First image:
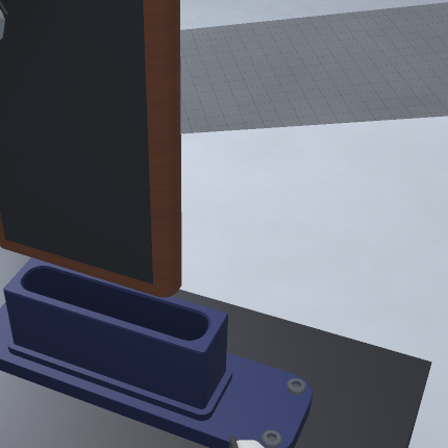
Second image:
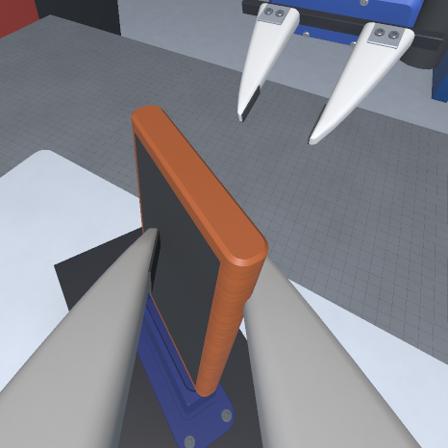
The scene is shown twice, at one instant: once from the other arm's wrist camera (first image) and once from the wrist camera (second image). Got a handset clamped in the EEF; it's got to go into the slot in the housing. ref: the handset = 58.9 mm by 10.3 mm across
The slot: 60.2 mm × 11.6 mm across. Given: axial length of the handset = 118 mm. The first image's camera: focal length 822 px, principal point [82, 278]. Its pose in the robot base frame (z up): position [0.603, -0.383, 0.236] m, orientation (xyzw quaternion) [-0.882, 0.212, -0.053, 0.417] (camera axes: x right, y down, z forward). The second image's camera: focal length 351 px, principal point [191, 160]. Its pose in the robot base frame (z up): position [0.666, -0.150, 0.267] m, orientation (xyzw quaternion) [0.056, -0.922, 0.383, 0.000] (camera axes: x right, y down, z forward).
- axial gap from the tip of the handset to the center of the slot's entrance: 12.5 mm
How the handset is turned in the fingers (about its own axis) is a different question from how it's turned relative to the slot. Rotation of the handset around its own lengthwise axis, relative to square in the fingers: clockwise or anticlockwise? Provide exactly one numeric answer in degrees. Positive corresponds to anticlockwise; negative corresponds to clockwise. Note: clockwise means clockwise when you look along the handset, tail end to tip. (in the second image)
30
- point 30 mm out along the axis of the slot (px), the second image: [171, 306]
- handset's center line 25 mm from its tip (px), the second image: [180, 312]
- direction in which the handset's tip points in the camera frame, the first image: [0.08, 0.76, 0.65]
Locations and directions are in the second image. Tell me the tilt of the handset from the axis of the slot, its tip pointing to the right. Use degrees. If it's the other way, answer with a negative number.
0
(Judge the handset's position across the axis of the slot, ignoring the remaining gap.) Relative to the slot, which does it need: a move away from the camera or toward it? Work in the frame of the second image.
away
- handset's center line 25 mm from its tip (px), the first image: [79, 192]
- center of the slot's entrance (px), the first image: [111, 300]
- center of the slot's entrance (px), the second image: [171, 329]
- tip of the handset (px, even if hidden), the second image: [179, 332]
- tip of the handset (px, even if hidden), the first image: [86, 263]
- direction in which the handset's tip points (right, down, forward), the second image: [-0.04, 0.71, 0.71]
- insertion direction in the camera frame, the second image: [-0.04, 0.71, 0.71]
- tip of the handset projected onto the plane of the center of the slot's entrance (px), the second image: [179, 341]
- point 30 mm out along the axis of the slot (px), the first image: [105, 219]
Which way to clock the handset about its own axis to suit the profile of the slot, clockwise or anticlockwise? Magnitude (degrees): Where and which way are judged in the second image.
1° anticlockwise
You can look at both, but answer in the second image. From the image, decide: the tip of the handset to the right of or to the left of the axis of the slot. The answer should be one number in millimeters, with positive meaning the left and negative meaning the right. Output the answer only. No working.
-4.2
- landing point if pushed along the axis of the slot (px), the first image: [89, 296]
